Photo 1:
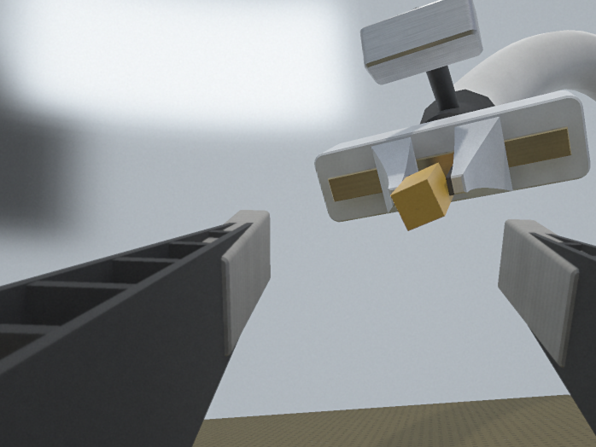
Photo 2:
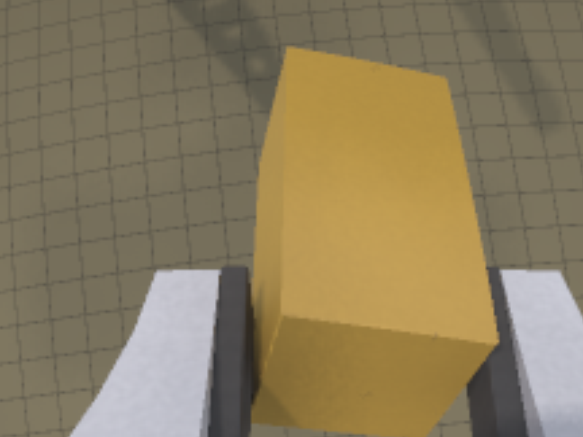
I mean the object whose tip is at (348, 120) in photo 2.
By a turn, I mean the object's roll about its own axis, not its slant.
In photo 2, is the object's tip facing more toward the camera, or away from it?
away

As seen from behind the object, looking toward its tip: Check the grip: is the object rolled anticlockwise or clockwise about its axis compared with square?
clockwise

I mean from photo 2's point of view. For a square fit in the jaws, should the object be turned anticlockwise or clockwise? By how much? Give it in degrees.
13 degrees anticlockwise

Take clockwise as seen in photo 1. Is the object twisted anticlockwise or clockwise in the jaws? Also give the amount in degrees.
13 degrees anticlockwise

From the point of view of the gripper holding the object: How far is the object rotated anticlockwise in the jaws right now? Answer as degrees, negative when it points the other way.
-13
